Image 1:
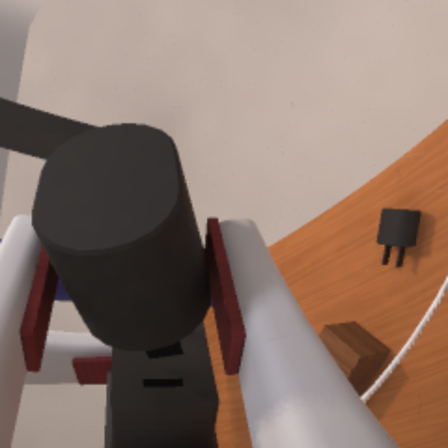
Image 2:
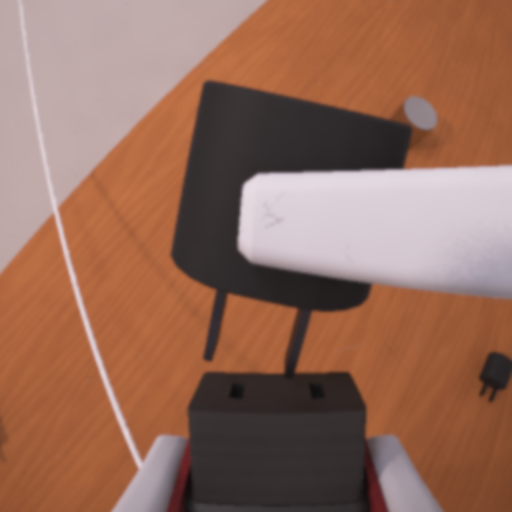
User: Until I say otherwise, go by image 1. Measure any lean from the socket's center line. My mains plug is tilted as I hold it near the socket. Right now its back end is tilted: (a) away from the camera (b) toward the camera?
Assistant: b
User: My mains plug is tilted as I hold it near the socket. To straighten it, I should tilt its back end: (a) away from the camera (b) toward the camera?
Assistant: a
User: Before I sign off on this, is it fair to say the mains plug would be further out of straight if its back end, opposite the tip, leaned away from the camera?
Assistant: No
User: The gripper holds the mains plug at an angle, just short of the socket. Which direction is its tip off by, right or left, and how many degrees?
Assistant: Right, 12.9 degrees
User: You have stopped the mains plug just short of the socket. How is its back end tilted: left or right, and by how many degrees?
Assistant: Left, 12.9°
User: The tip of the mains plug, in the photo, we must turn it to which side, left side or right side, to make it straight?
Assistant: left
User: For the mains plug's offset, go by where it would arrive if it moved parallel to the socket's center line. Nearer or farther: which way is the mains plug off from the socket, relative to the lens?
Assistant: Farther
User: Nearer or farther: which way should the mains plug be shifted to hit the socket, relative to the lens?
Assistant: Nearer
